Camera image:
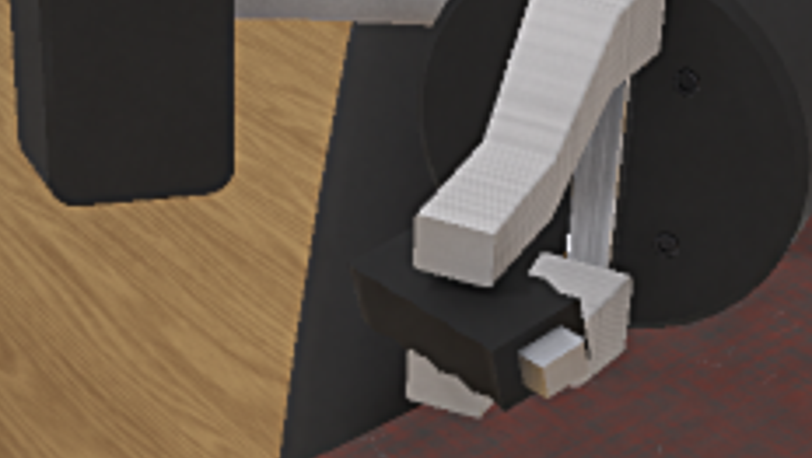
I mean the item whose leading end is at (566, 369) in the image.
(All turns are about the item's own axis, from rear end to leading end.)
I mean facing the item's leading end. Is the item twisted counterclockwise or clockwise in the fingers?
Counterclockwise
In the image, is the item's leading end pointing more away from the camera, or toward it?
Toward
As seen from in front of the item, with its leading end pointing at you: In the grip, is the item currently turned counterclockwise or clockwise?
Counterclockwise
